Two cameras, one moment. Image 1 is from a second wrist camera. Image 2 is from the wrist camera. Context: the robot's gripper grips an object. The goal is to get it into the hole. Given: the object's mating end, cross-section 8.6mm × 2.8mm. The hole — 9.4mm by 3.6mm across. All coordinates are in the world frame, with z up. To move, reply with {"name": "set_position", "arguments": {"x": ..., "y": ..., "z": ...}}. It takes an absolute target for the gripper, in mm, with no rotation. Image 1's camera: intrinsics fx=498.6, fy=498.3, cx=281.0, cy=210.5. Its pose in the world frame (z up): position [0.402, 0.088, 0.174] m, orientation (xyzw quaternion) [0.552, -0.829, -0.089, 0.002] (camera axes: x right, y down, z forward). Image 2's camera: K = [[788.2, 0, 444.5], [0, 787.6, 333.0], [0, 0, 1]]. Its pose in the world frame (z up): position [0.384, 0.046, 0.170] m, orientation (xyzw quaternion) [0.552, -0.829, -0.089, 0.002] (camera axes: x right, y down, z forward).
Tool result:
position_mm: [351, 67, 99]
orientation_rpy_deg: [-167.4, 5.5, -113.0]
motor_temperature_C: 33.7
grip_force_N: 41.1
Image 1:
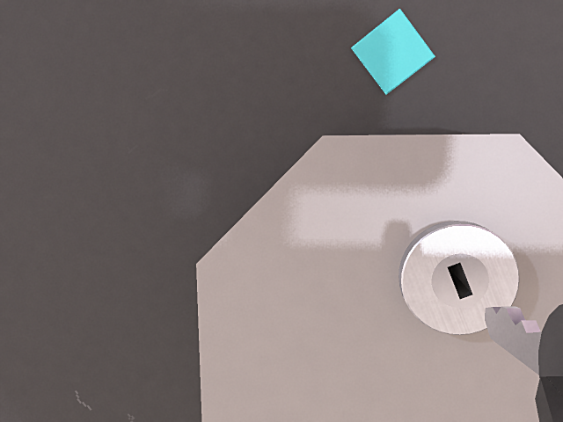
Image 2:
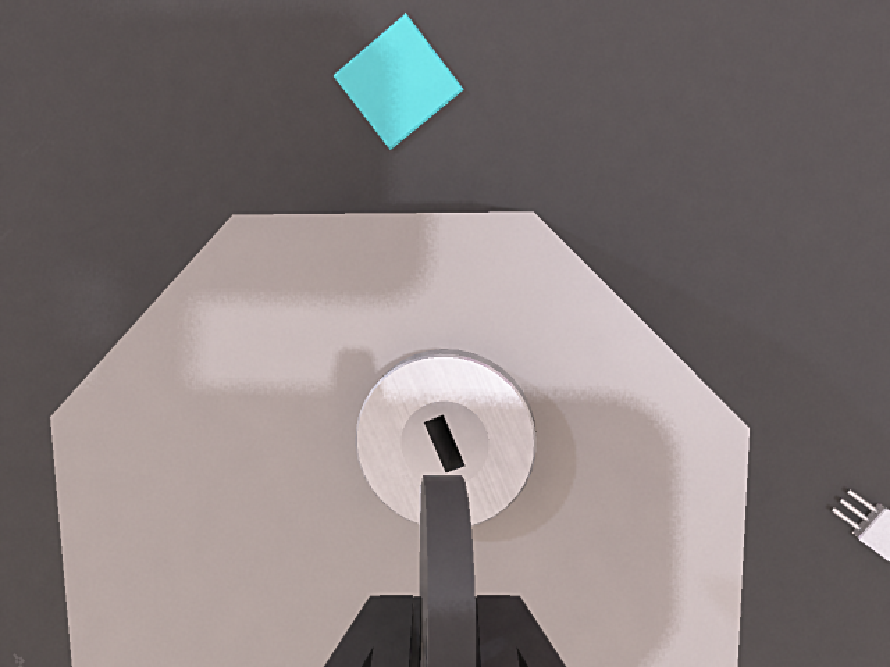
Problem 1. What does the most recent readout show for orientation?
[-167.4, 5.5, -113.0]
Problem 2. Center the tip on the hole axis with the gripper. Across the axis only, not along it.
{"name": "set_position", "arguments": {"x": 351, "y": 67, "z": 99}}
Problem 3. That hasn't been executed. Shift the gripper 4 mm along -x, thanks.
{"name": "set_position", "arguments": {"x": 347, "y": 67, "z": 99}}
